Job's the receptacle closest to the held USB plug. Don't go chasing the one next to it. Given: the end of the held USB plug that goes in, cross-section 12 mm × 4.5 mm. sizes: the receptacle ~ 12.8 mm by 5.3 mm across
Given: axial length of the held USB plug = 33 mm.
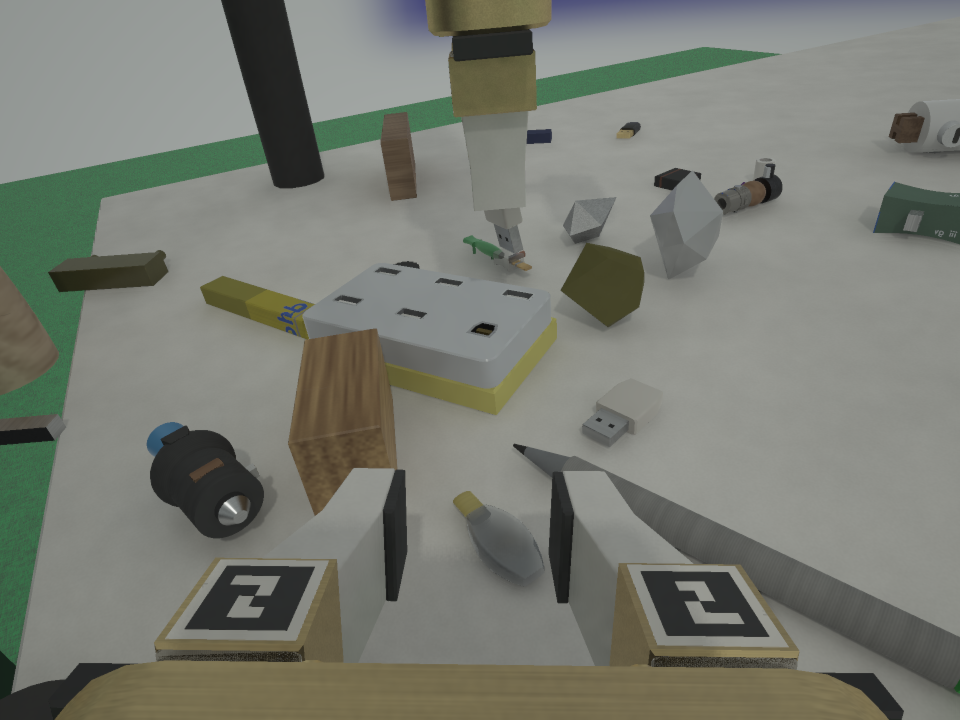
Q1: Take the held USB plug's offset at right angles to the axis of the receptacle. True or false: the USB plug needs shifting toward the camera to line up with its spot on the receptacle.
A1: False
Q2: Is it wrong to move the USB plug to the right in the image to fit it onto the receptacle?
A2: No
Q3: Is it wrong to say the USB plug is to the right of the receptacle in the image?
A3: Yes
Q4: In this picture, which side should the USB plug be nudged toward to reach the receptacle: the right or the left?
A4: It should be nudged toward the right.
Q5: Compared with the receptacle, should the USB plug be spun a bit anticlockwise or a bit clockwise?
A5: anticlockwise
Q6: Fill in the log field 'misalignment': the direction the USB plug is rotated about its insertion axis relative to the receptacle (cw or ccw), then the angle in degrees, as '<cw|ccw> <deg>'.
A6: cw 31
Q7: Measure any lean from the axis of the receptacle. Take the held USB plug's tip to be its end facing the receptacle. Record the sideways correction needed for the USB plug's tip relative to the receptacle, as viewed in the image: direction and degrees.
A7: Left, 10°
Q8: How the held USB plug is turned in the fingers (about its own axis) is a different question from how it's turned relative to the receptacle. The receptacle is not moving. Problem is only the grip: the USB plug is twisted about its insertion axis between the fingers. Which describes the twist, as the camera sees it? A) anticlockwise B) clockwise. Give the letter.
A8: A
